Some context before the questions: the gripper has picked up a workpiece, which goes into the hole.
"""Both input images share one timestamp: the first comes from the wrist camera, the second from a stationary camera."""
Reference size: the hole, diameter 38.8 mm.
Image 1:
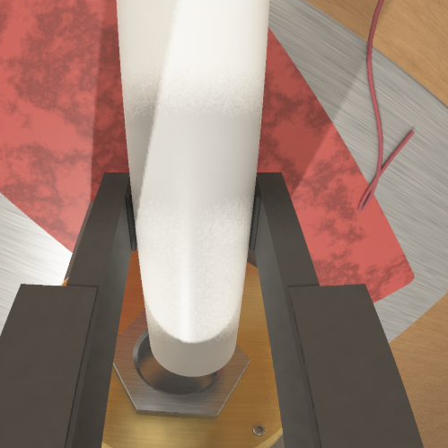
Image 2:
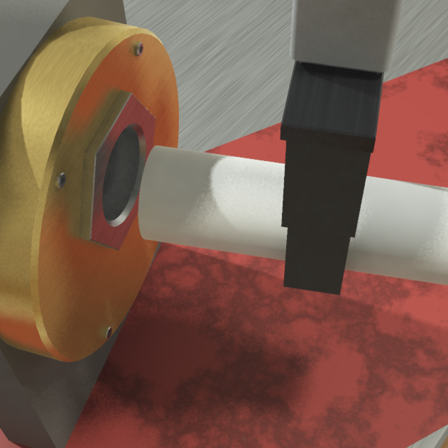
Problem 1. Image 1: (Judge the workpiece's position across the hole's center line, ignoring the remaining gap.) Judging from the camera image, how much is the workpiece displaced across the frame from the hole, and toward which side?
4.7 mm toward the right

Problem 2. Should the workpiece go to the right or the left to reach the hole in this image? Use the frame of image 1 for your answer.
The left

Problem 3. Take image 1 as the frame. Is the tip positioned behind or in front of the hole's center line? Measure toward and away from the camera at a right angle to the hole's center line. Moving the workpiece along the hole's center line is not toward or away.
Behind

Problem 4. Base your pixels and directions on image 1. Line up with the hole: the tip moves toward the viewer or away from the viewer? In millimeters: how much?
1.3 mm toward

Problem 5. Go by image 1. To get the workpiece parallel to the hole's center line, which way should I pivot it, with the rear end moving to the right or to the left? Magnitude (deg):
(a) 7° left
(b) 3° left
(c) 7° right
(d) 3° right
c

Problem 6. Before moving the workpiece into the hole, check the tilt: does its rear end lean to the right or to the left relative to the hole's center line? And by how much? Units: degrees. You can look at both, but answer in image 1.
7° left
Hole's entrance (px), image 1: (179, 356)
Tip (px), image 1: (193, 340)
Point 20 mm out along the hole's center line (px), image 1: (183, 331)
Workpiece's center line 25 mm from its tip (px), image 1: (193, 304)
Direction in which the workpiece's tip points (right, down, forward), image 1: [0.00, 0.81, 0.58]
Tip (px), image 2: (151, 192)
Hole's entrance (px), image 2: (125, 175)
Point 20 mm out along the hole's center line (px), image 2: (171, 186)
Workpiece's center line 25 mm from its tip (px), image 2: (212, 201)
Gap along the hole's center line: 13.2 mm
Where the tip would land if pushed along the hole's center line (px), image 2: (120, 185)
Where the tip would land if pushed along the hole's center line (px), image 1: (189, 355)

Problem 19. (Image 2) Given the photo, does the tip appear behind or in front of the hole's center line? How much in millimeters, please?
2.5 mm in front

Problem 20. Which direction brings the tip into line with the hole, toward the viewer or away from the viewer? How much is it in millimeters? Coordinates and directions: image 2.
2.5 mm away
